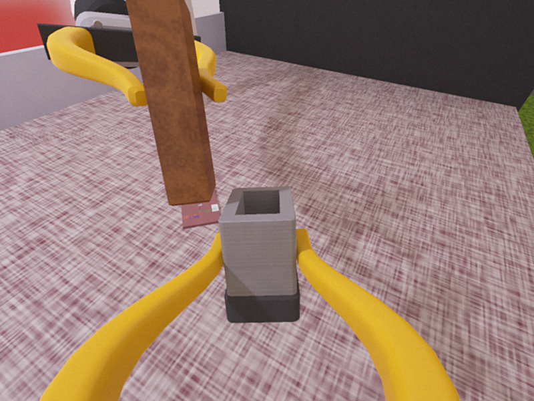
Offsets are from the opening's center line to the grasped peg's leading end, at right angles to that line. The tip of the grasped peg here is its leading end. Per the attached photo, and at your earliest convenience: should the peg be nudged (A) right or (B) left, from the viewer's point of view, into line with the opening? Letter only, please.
A
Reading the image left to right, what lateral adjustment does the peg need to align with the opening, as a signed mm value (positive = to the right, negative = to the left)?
+30 mm
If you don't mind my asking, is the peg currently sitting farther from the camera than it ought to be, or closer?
farther
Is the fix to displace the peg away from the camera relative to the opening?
No
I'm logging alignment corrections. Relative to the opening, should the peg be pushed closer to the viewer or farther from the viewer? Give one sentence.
It should be pushed closer to the viewer.
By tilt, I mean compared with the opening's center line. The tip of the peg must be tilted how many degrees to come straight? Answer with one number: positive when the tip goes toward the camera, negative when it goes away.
-4°
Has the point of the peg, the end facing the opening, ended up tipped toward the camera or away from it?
Toward the camera
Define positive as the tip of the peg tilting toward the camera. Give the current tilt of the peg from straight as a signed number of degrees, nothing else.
4
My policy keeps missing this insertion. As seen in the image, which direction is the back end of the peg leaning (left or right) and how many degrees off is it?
Left, 2 degrees
